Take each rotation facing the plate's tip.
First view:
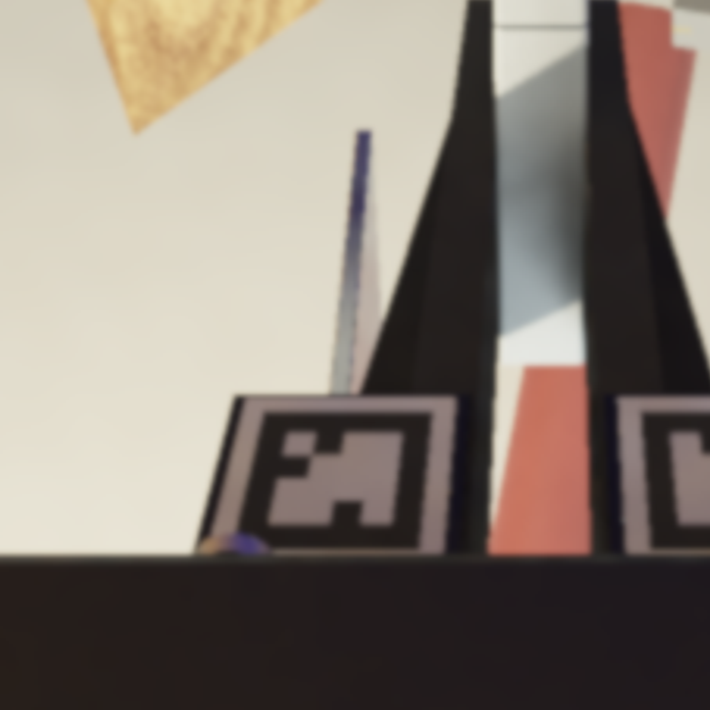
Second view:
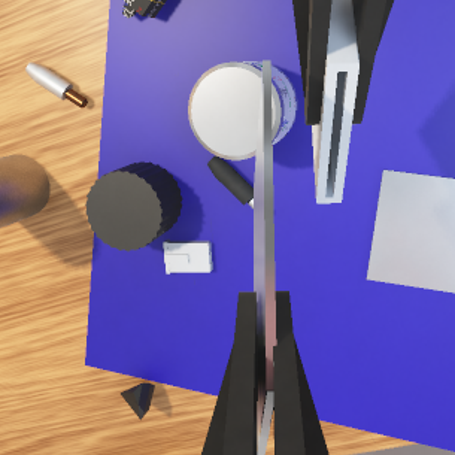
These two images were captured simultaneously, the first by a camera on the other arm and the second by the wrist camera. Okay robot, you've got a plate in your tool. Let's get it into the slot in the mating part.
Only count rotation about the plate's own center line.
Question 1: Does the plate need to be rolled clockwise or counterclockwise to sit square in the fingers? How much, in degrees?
Clockwise, 4°

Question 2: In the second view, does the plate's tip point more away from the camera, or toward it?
Away
